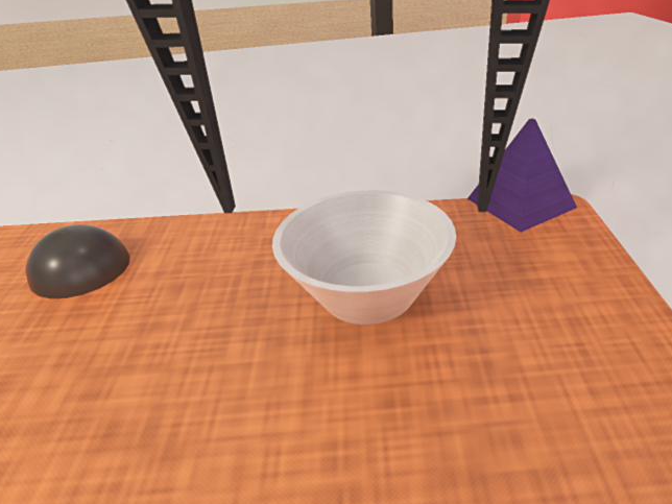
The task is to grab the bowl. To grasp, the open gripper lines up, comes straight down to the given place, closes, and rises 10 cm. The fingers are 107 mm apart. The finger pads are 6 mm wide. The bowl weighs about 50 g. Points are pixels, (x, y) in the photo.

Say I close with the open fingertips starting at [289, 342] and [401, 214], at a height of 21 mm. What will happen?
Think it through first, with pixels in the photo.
Way in: clear.
The fingers overlap it by 15 mm from their tips.
Width at the pads: 83 mm
Once gripped, the pads press on it head-on.
Weight: about 50 g
Center of mass: [367, 266], 2 mm horizontally from the middle of where it's gripped
The pads can hold that.
Answer: It's held firmly, and lifts cleanly.
